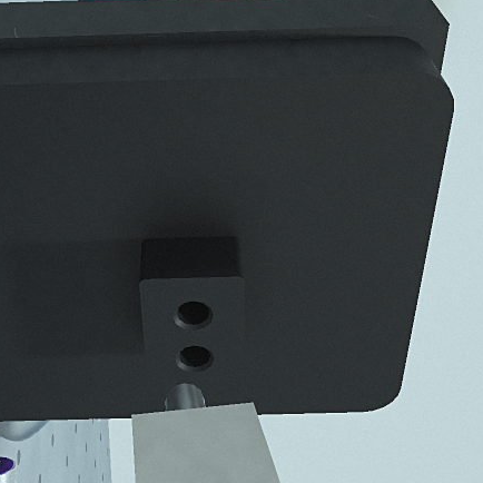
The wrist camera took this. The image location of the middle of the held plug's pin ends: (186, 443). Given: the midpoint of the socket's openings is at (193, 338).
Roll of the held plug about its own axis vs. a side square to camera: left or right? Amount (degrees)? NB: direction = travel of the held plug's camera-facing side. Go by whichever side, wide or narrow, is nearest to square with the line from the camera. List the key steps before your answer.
Across its tip, its midline runs from (169, 445) to (204, 441)
Square to the camera, that would run from (169, 446) to (204, 439)
So it's rolled about 6° right
=> Right, 6 deg
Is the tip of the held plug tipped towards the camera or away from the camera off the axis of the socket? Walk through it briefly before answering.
If it were straight, the held plug would be seen about 54° from end-on
It's seen about 36° from end-on
Its tail end leans 54 - 36 = 18° towards the camera, so its tip points away from the camera
=> Away
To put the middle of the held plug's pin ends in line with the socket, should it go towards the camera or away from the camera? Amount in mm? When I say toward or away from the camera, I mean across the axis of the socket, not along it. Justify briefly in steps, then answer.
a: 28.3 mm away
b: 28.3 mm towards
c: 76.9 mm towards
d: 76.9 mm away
Tip at (186, 443), socket at (193, 338)
Gap along the axis ≈ 43.4 mm
Pushed straight in, it lands at (184, 224)
Its miss has a component of 113.7 px towards the camera
Scale that way ≈ 4.02 px/mm
Offset = 113.7 / 4.02 = 28.3 mm
=> a
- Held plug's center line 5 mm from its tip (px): (191, 469)
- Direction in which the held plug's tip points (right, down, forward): [-0.10, -0.24, 0.97]
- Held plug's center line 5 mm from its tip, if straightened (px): (187, 479)
